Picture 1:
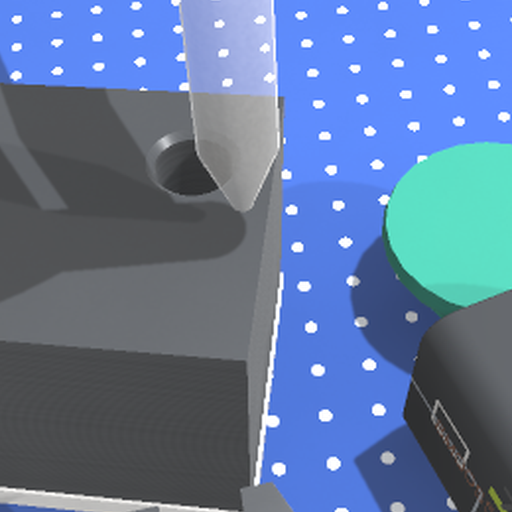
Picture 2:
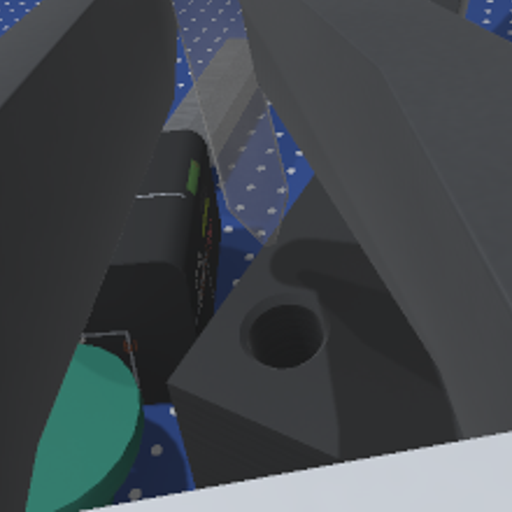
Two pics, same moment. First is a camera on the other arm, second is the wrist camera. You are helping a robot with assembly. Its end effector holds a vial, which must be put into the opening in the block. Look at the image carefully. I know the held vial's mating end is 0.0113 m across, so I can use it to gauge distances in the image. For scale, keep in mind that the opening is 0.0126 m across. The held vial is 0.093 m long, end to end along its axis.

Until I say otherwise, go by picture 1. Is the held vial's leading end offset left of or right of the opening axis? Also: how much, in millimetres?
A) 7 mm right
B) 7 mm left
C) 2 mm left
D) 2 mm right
A

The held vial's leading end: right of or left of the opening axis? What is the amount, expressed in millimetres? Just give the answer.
Right, 7 mm

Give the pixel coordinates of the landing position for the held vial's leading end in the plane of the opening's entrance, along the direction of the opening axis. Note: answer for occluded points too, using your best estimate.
(243, 225)

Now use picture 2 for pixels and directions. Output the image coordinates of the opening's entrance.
(284, 329)

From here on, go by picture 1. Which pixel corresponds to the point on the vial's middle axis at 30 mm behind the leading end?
(226, 8)

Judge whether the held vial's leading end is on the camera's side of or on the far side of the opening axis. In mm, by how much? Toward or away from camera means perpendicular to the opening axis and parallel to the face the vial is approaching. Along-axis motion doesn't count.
Camera's side, 14 mm

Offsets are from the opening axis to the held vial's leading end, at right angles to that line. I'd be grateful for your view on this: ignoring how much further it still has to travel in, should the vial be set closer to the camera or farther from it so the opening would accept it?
farther

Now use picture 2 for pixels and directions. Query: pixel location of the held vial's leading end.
(268, 240)

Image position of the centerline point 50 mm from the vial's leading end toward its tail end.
(208, 3)

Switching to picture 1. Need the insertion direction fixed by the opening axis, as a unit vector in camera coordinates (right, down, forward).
[0.06, 0.56, 0.83]

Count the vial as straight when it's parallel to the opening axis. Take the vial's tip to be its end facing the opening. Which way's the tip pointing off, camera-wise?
Toward the camera.

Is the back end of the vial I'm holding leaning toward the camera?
No.

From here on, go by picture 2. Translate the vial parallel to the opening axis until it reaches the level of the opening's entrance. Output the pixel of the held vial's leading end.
(273, 259)

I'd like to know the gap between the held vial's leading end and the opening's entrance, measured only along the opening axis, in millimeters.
4 mm

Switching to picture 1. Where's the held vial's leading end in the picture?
(242, 205)

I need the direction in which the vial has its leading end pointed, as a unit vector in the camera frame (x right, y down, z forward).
[0.10, 0.64, 0.76]

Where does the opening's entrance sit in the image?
(193, 161)

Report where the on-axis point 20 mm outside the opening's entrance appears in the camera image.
(184, 52)

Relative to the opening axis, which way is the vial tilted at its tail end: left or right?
Left

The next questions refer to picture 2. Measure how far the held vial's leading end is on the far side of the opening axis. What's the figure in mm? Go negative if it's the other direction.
16

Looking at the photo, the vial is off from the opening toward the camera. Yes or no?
No
